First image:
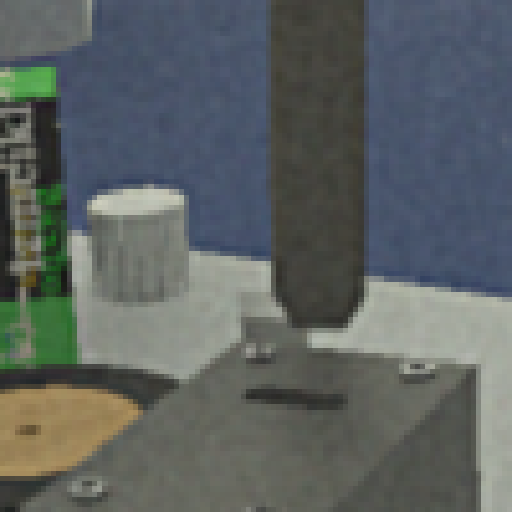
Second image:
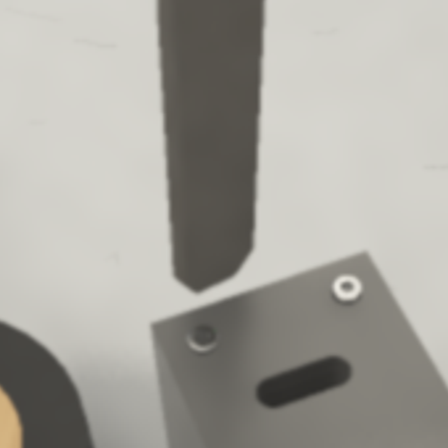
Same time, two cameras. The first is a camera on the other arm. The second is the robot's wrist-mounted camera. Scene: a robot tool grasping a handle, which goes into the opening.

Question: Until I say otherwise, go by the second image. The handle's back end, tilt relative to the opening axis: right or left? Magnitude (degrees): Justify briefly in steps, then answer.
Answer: Bottom at (213, 279)
30 mm back along its center line: (212, 95)
If it were straight, that would be at (203, 97)
The difference has a component of 8.4 px right
At about 9.36 px/mm, that's 8.4 / 9.36 = 0.9 mm
Its back end leans asin(0.9 / 30) = 2° that way, so its bottom points left
Final answer: Right, 2 degrees
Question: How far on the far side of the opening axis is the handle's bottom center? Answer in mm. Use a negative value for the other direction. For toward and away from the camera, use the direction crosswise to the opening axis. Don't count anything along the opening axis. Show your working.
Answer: The second image: bottom at (213, 279), opening at (303, 381)
The first image: bottom at (319, 326), opening at (295, 398)
Let g be the gap along the axis, d the offset away from the second image's camera, and s the offset to the right in the second image
s ≈ -11.8 mm
In the second image it looks 12.7 mm out along the axis: 0.55 g + 0.83 d + 0.07 s = 12.7
In the first image it looks 8.6 mm out along the axis: 0.93 g + 0.24 d - 0.27 s = 8.6
Solving: g = 1.9 mm, d = 15.0 mm
Final answer: 15.0
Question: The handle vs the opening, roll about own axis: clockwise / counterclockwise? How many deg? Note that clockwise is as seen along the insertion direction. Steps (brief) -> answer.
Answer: Across its bottom, its midline runs from (190, 290) to (236, 268)
Matched to the opening, that would run from (188, 287) to (238, 271)
So it's rolled about 10° counterclockwise
Final answer: Counterclockwise, 10 degrees
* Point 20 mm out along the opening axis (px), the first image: (286, 231)
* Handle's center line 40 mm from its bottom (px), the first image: (316, 5)
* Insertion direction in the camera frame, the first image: [-0.02, 0.92, 0.40]
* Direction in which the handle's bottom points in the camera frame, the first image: [-0.05, 0.91, 0.40]
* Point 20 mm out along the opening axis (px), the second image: (311, 280)
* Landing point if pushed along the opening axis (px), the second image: (214, 288)
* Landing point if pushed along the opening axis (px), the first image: (320, 341)
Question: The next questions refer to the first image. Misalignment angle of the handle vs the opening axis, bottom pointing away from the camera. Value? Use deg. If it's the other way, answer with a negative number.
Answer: 1
